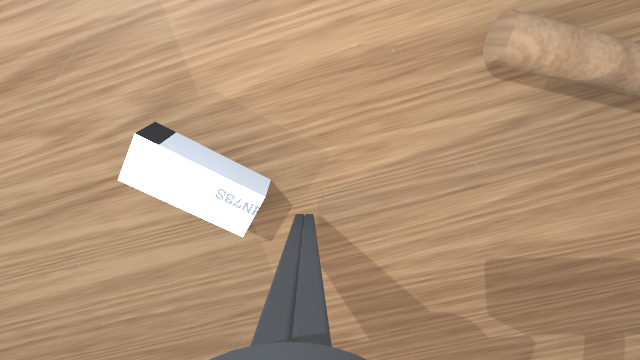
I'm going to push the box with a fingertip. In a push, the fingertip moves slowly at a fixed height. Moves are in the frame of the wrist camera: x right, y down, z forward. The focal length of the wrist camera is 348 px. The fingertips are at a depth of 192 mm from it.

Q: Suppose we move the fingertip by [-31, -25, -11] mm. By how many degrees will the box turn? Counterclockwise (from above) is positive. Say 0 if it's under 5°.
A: 17
